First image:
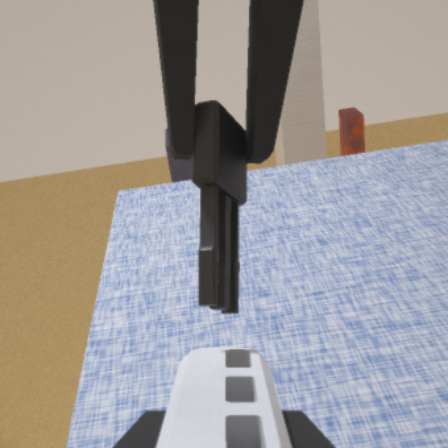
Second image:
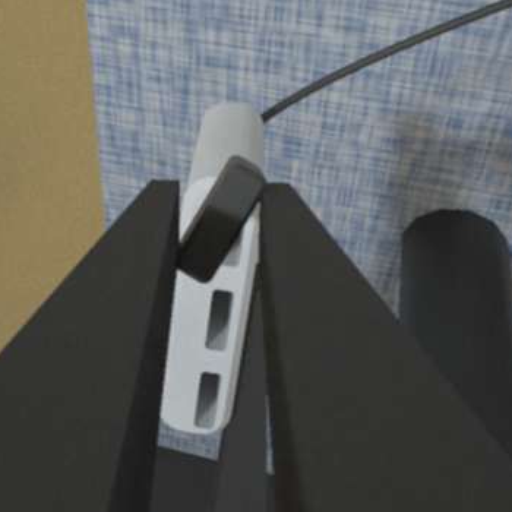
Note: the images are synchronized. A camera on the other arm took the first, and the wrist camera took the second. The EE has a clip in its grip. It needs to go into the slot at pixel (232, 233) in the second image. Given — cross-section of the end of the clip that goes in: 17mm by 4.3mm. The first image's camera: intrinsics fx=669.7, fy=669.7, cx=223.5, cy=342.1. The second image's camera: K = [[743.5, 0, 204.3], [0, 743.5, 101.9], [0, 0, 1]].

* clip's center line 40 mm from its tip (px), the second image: [221, 215]
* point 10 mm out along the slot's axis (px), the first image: [238, 314]
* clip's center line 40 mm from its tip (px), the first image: [221, 152]

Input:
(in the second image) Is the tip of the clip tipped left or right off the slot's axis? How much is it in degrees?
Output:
left, 1°
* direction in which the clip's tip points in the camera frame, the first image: [-0.01, 0.99, -0.10]
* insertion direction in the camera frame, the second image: [0.07, -0.30, 0.95]
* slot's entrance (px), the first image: [237, 358]
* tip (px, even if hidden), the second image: [221, 189]

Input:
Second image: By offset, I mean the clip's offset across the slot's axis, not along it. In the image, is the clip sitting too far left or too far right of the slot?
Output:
Left

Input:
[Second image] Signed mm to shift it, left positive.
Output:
-4 mm

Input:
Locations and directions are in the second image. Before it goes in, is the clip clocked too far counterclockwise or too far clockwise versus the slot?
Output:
clockwise

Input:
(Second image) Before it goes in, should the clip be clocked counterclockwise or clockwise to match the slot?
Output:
counterclockwise

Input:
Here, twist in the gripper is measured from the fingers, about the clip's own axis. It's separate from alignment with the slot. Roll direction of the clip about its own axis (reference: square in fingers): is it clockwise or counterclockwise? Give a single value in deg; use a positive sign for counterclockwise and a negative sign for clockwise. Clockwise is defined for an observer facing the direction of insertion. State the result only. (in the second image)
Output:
-30
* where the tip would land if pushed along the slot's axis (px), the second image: [223, 174]
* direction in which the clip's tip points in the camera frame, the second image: [0.02, 0.00, 1.00]

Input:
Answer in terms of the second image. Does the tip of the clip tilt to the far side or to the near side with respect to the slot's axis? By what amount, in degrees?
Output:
far side, 17°

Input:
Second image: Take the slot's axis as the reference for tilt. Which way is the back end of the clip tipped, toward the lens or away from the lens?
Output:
Toward the lens
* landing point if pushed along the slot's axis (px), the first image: [219, 344]
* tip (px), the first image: [219, 309]

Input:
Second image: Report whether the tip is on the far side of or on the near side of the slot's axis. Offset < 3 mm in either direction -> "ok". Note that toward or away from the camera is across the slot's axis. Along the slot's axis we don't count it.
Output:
near side

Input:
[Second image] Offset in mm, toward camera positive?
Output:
16 mm
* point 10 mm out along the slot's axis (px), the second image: [230, 253]

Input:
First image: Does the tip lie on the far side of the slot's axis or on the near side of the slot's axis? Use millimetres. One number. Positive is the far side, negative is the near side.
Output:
+16

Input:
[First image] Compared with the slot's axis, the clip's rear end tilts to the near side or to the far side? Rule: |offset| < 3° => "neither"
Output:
far side

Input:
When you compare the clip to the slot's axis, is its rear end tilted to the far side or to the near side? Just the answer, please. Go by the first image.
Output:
far side
